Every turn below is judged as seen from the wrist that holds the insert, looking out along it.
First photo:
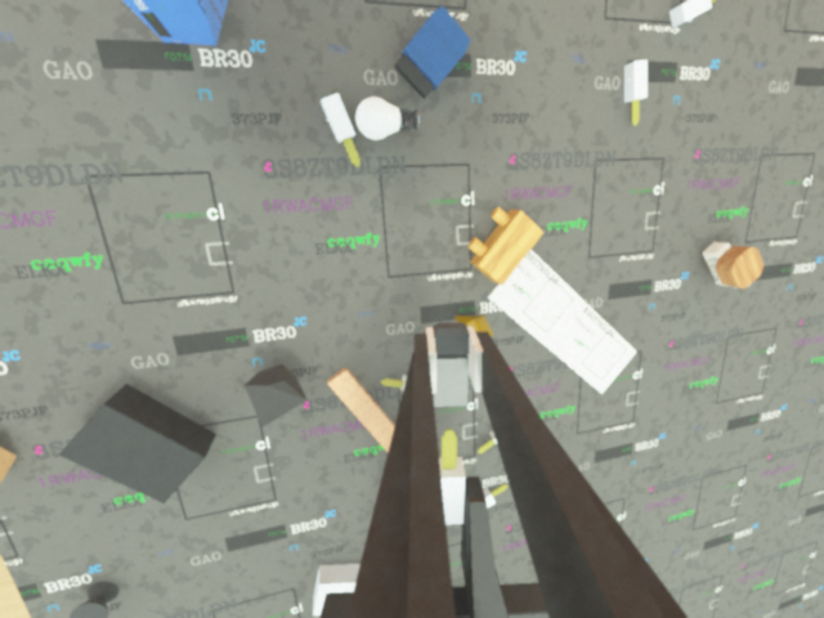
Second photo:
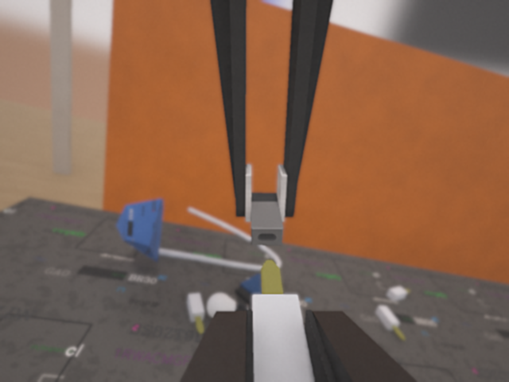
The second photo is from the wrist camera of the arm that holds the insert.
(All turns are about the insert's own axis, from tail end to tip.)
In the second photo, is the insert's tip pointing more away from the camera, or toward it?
Away
